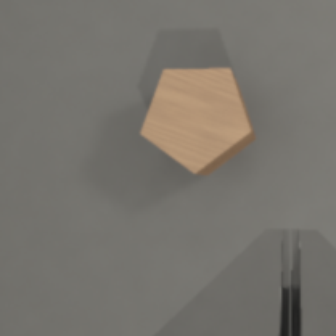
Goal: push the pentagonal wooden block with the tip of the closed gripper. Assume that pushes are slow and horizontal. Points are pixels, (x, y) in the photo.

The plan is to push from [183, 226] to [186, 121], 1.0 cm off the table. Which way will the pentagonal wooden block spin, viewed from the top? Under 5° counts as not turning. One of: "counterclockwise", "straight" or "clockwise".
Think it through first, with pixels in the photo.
In the photo, it goes mostly up.
The center of mass is at [202, 119].
The push's line passes left of the center of mass.
Pushing up, left of the center of mass, turns it clockwise.
Answer: clockwise
